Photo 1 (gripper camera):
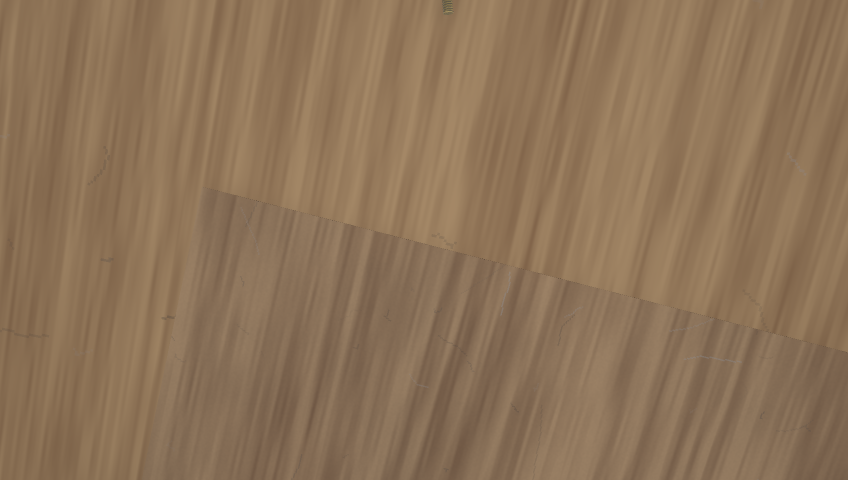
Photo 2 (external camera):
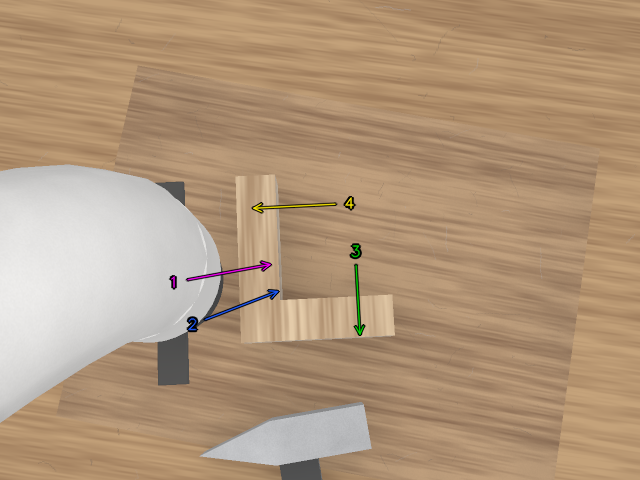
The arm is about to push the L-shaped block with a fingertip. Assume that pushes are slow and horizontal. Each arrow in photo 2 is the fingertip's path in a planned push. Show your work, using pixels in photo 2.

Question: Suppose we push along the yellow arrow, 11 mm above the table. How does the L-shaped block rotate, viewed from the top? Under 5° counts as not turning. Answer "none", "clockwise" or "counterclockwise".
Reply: Center of mass: (290, 283)
Path: (335, 204) to (253, 208)
Looking along the push, its line passes 51 mm right of the center of mass.
Pushing on the right turns it counterclockwise.
Answer: counterclockwise
